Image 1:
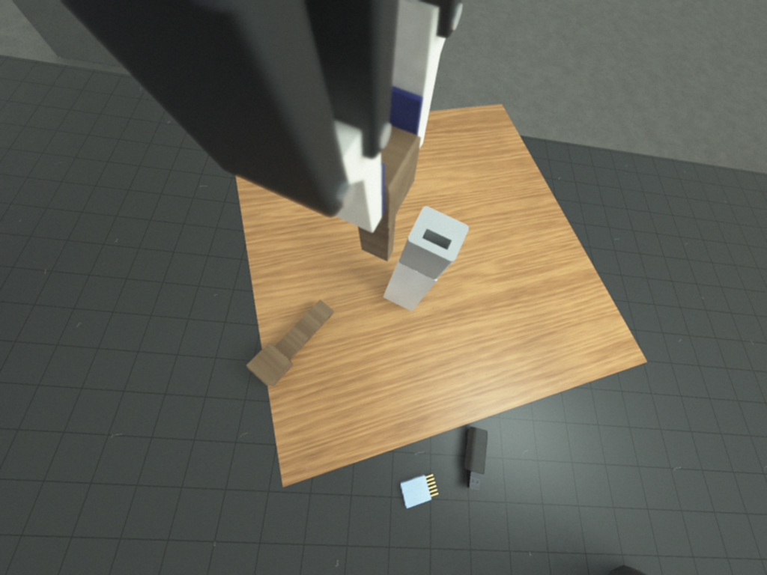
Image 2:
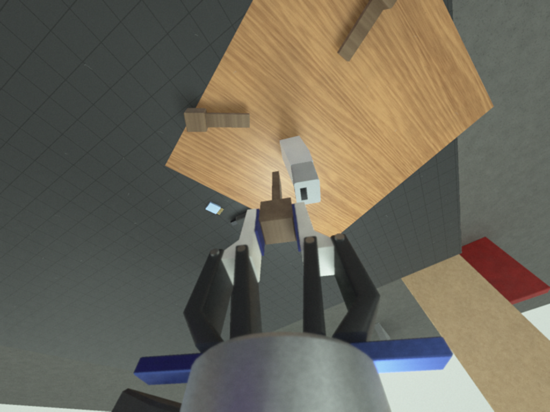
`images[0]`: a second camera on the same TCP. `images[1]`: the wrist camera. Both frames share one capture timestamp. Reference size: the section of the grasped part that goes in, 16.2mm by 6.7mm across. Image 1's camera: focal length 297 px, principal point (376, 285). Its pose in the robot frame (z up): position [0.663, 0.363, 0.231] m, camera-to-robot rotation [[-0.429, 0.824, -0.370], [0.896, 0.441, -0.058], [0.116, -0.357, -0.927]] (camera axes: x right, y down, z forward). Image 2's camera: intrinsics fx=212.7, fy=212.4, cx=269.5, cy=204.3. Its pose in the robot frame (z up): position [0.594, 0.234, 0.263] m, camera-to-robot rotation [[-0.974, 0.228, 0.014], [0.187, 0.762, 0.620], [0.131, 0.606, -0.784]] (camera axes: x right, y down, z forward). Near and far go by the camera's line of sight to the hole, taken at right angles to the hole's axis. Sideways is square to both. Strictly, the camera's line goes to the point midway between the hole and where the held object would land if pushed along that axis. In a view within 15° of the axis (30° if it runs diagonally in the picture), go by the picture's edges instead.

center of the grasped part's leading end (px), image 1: (377, 250)
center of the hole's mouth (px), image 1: (437, 239)
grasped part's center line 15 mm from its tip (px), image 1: (376, 238)
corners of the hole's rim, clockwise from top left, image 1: (426, 228), (452, 240), (447, 250), (422, 238)
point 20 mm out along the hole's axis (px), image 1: (446, 223)
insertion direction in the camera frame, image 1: [-0.06, 0.26, 0.96]
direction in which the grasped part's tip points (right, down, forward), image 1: [0.02, 0.29, 0.96]
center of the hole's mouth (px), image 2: (303, 194)
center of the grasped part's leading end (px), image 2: (276, 178)
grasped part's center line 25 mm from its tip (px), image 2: (277, 191)
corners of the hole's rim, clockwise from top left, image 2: (299, 188), (306, 187), (307, 199), (301, 200)
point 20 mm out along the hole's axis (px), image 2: (306, 205)
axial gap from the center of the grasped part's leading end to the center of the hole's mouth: 5 mm
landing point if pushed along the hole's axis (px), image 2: (276, 176)
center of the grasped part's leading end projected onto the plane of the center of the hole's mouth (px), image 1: (376, 253)
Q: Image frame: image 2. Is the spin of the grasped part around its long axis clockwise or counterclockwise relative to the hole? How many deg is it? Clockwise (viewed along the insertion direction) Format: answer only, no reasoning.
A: clockwise, 1°
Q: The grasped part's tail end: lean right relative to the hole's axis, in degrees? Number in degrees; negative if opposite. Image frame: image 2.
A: 0
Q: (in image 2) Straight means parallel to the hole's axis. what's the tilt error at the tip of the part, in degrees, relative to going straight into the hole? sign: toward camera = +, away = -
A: -5°
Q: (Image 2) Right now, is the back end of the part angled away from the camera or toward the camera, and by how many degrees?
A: Toward the camera, 5 degrees
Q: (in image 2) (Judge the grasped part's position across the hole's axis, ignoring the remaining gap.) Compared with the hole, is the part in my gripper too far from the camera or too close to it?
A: It's too close to the camera.
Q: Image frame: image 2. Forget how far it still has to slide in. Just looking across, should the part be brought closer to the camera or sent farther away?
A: farther away
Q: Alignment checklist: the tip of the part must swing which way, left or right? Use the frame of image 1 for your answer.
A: left
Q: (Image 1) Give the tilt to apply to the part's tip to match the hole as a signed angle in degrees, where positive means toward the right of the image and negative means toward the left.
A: -5°
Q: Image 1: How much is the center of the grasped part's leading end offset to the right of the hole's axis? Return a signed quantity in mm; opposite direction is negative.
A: -29
